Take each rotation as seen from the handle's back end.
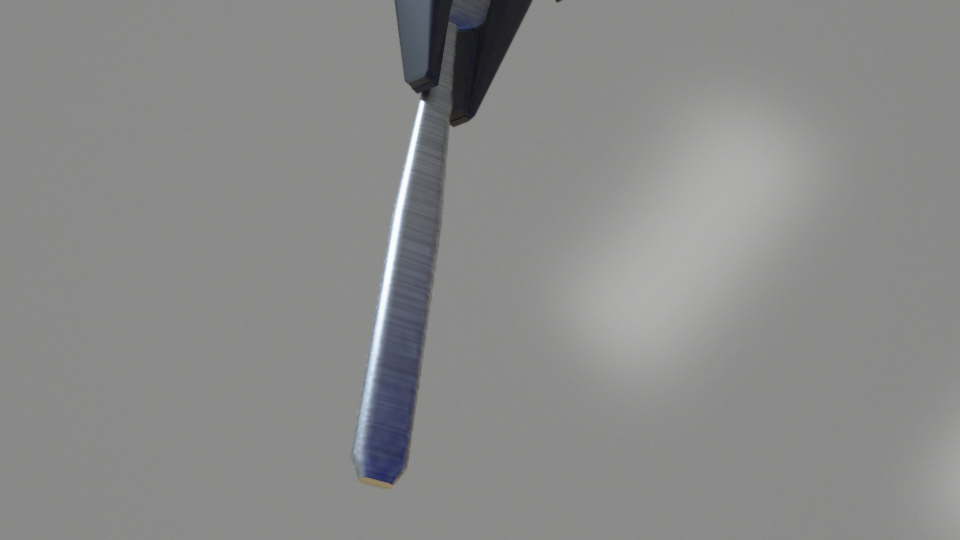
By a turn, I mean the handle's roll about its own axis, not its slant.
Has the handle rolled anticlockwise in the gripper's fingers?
no

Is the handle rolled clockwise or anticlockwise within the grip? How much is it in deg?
clockwise, 30°
